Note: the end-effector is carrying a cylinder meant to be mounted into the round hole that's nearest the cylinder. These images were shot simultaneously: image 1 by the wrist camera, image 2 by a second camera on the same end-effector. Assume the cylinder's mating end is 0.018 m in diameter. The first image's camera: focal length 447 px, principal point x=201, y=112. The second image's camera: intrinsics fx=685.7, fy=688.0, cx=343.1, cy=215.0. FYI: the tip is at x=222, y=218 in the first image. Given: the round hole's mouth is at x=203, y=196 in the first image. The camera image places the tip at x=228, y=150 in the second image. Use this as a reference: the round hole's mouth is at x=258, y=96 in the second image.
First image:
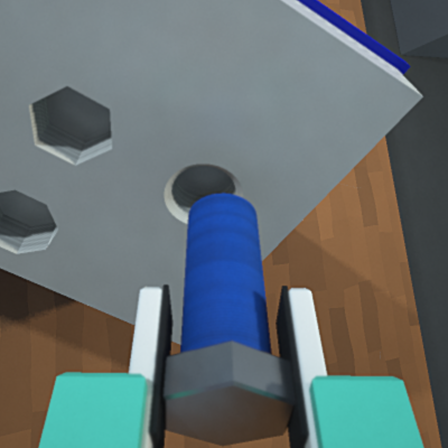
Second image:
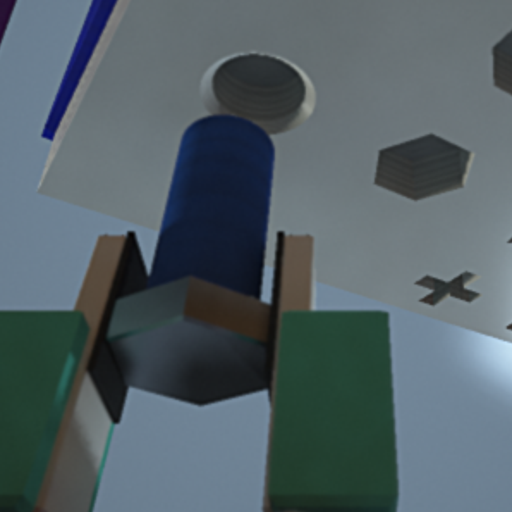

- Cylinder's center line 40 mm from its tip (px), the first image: x=226, y=381
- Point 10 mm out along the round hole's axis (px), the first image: x=202, y=220
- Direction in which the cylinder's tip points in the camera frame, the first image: [0.02, -0.57, 0.82]
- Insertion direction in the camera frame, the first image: [0.02, -0.46, 0.89]
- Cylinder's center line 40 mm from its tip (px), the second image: x=198, y=330
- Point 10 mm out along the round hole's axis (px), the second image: x=254, y=135
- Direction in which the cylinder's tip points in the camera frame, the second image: [0.00, -0.75, 0.67]
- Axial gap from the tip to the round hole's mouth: 11.9 mm
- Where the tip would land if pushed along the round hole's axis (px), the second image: x=233, y=105
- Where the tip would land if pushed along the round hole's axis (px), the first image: x=221, y=189
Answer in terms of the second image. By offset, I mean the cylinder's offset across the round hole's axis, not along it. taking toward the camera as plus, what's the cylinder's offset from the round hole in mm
-3.4 mm
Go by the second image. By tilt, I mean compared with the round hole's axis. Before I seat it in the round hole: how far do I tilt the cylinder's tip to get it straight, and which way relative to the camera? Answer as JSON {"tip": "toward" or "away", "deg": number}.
{"tip": "toward", "deg": 7.0}
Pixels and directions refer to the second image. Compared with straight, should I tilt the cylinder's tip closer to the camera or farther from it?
Closer to the camera.
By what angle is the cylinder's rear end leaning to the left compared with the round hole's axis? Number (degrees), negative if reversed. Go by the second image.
1.4
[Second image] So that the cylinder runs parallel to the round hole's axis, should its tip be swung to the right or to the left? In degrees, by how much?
Left, 1.4°
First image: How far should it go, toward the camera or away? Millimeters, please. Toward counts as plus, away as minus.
-2.4 mm
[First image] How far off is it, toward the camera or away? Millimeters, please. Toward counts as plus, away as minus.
+2.4 mm
